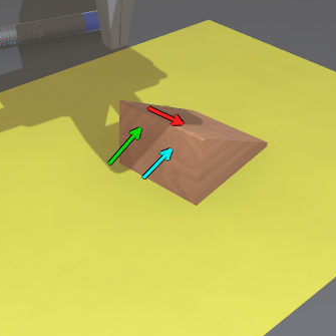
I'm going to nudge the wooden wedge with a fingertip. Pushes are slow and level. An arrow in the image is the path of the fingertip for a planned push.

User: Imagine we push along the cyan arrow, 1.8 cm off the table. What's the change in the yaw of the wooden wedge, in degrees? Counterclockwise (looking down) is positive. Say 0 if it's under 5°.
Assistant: 0
